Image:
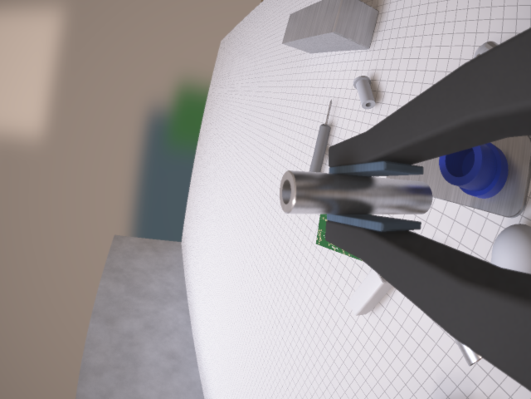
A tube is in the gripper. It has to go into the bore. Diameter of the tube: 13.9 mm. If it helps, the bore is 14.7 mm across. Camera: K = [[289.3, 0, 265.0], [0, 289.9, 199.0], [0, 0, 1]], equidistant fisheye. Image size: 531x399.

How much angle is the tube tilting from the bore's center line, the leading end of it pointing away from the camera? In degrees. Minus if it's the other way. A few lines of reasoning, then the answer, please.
Leading end at (420, 198)
50 mm back along its center line: (318, 193)
If it were straight, that would be at (324, 178)
The difference has a component of 3.7 px farther from the camera
At about 1.66 px/mm, that's 3.7 / 1.66 = 2.2 mm
Its rear end leans asin(2.2 / 50) = 3° that way, so its leading end points closer to the camera
Answer: -3

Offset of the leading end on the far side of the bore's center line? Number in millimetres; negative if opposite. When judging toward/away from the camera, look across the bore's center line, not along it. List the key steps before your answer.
Leading end at (420, 198), bore at (459, 159)
Gap along the axis ≈ 4.2 mm
Pushed straight in, it lands at (426, 199)
Its miss has a component of 21.8 px farther from the camera
Scale that way ≈ 1.88 px/mm
Offset = 21.8 / 1.88 = 11.6 mm
Answer: 11.6

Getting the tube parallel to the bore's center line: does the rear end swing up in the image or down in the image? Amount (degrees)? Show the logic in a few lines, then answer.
Leading end at (420, 198)
50 mm back along its center line: (318, 193)
If it were straight, that would be at (324, 178)
The difference has a component of 16.4 px down in the image
At about 3.02 px/mm, that's 16.4 / 3.02 = 5.4 mm
Its rear end leans asin(5.4 / 50) = 6° that way, so its leading end points up in the image
Answer: 6° up
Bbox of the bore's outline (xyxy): [445, 141, 474, 177]
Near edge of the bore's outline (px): (474, 162)
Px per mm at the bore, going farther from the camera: 2.0
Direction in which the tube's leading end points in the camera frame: [0.96, 0.03, 0.29]
